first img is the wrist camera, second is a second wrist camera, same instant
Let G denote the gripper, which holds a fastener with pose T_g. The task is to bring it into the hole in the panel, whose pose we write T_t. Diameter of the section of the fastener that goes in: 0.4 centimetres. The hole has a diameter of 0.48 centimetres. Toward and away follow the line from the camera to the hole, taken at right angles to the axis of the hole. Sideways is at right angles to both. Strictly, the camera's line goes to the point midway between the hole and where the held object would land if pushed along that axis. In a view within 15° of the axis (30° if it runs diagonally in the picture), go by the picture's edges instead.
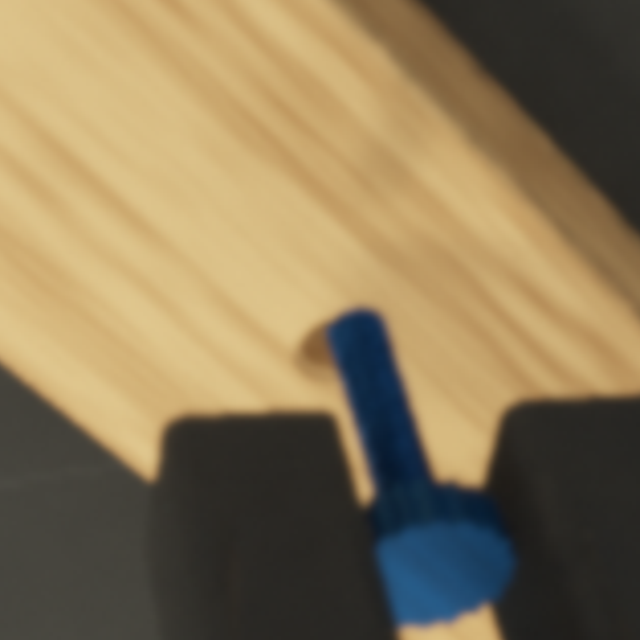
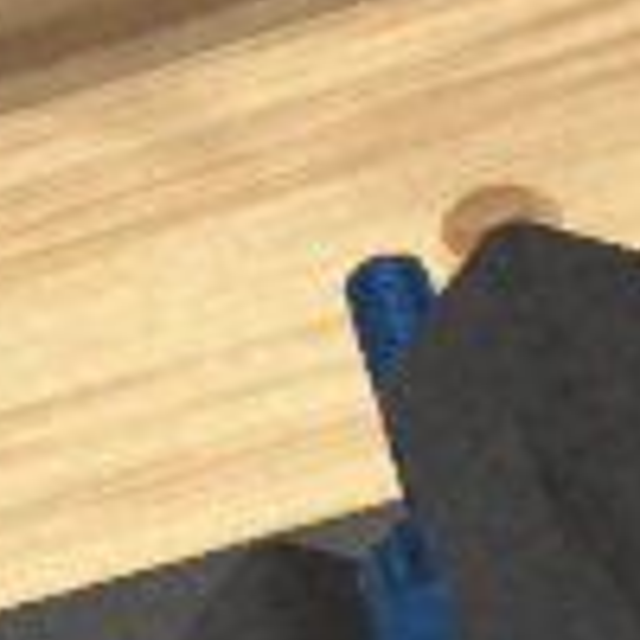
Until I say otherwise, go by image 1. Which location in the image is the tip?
[355, 327]
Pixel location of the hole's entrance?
[339, 349]
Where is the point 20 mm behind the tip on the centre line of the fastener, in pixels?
[428, 565]
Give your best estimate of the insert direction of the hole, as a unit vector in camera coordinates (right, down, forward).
[-0.03, -0.71, 0.71]
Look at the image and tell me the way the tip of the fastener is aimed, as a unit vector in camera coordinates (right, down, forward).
[-0.03, -0.71, 0.71]
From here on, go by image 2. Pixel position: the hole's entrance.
[495, 232]
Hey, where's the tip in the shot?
[385, 280]
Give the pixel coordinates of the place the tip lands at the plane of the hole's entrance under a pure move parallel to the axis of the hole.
[364, 212]
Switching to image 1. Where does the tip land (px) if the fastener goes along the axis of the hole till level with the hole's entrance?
[341, 278]
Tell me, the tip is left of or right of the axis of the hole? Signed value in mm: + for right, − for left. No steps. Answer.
1.4
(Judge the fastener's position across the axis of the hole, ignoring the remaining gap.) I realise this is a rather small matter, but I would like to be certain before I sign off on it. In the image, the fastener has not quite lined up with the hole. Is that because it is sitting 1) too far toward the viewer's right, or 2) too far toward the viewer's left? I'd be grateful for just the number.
1
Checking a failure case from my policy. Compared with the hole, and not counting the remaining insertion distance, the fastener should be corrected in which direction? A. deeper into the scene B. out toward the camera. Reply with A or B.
A
